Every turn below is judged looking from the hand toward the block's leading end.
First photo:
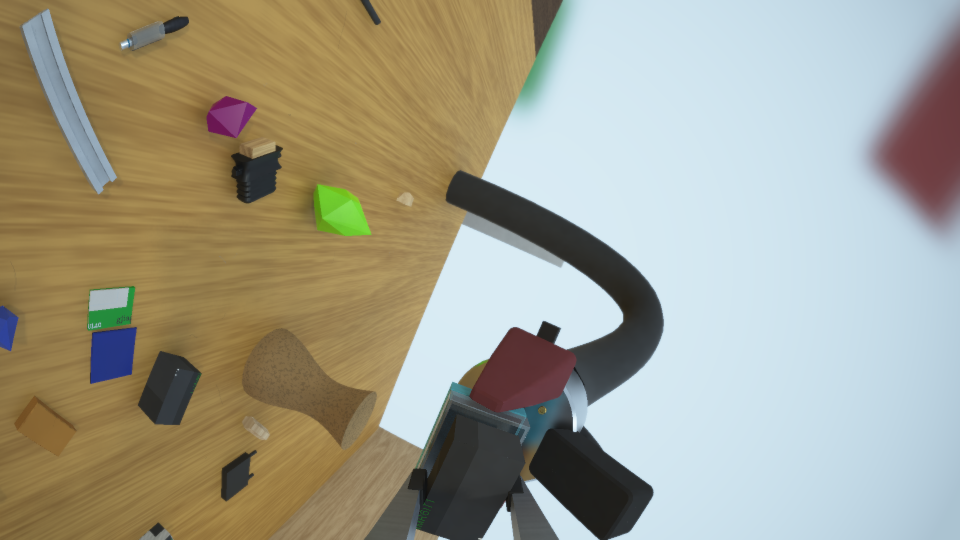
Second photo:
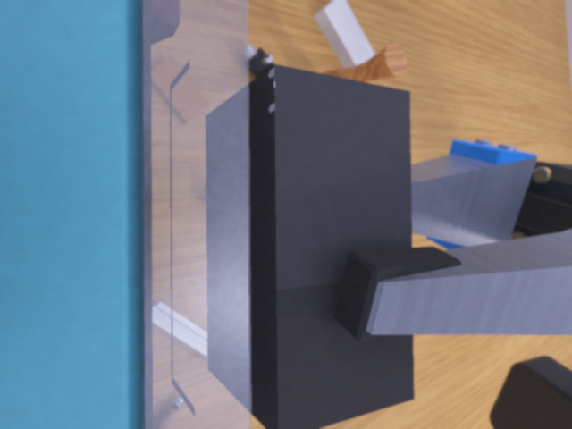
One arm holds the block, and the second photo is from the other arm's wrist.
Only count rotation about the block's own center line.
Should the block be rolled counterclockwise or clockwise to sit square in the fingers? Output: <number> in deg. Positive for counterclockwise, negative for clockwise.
20.2
